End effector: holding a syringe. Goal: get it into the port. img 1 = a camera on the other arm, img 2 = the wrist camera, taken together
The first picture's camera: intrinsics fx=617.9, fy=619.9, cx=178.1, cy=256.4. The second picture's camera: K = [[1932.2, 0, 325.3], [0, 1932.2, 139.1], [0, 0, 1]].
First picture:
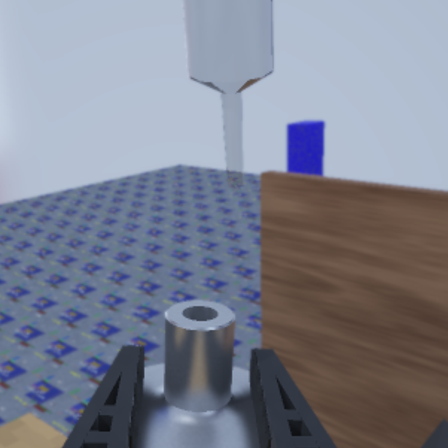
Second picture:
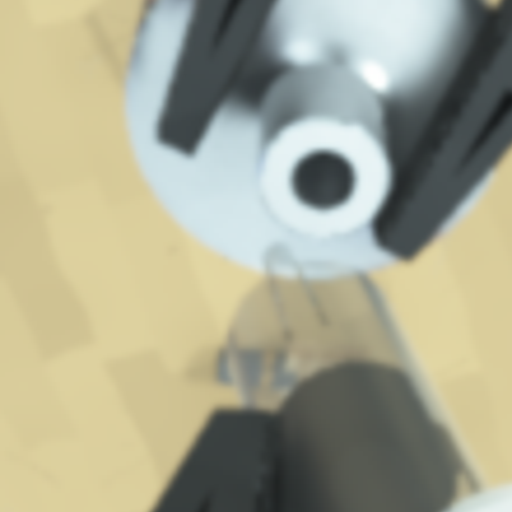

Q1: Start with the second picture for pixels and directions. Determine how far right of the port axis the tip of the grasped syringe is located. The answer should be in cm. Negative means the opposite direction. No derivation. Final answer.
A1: -0.5

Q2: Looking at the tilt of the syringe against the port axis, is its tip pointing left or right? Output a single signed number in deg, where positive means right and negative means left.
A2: -9

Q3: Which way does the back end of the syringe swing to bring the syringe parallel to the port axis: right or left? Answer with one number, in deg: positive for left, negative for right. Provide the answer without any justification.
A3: 9

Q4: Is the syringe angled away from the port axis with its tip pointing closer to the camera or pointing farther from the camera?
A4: Farther

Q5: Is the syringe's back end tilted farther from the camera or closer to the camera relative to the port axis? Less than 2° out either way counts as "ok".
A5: Closer

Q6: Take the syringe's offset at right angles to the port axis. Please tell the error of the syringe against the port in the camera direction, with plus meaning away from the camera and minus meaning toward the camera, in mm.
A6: -3 mm
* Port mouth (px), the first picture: [200, 313]
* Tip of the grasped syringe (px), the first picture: [235, 185]
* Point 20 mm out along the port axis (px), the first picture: [203, 213]
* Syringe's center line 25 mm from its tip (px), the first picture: [229, 39]
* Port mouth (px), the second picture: [323, 180]
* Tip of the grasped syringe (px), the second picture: [277, 257]
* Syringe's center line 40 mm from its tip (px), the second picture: [359, 452]
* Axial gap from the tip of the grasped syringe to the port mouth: 2.5 cm
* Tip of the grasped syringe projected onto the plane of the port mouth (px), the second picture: [278, 153]
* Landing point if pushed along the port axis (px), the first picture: [228, 315]
